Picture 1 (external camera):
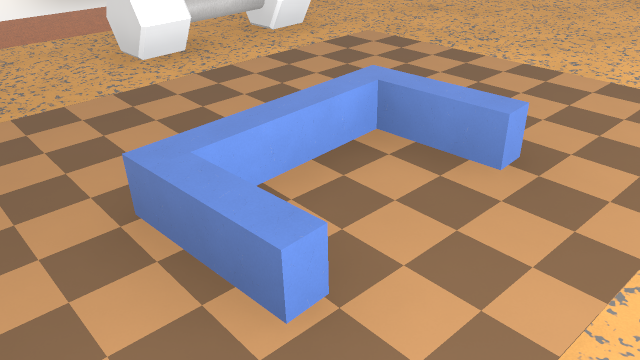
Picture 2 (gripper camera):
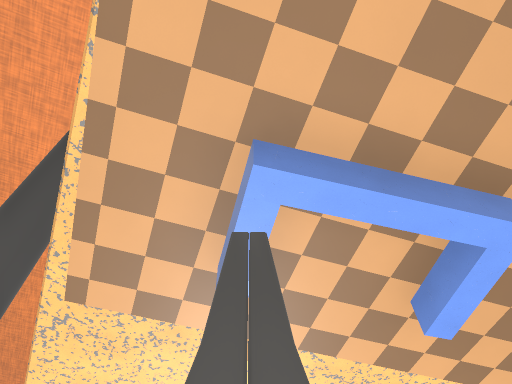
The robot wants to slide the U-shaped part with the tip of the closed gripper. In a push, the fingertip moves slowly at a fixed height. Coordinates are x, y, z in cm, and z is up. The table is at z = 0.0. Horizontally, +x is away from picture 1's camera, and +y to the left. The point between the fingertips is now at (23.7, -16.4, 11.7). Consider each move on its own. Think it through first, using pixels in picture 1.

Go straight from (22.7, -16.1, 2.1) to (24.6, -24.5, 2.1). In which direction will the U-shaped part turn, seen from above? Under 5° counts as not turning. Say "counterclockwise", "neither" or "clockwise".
Center of mass: (319, 146)
Path: (77, 176) to (274, 152)
Looking along the push, its line passes 1.3 cm right of the center of mass.
Pushing on the right turns it counterclockwise.
Answer: counterclockwise

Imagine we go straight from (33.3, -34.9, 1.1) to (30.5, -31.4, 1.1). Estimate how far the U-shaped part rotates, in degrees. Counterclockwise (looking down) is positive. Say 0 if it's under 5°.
Center of mass: (319, 146)
Path: (453, 102) to (404, 121)
Looking along the push, its line passes 0.1 cm right of the center of mass.
That leaves almost no lever to turn it.
Answer: 0
